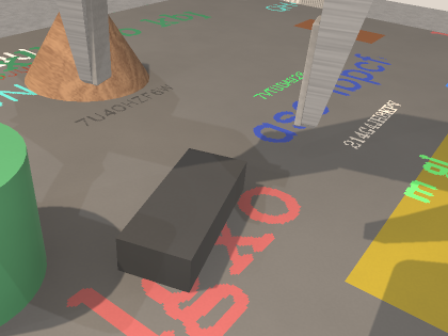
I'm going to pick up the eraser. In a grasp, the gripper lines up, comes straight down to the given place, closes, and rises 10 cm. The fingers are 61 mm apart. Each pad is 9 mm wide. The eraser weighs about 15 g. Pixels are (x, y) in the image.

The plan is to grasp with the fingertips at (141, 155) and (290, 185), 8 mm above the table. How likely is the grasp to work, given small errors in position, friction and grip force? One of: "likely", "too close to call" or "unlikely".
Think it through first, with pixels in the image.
Way in: clear.
The fingers overlap it by 6 mm from their tips.
Width at the pads: 23 mm
Once gripped, the pads press on it head-on.
Weight: about 15 g
Center of mass: (189, 210), 27 mm horizontally from the middle of where it's gripped
The pads can hold that.
Answer: likely
